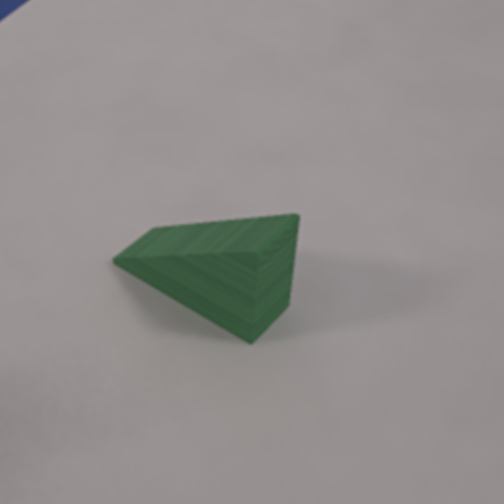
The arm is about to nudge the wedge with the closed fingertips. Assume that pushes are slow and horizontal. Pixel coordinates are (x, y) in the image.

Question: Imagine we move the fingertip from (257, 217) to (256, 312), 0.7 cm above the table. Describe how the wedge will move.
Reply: It slides, and turns clockwise by about 45° (seen from above).
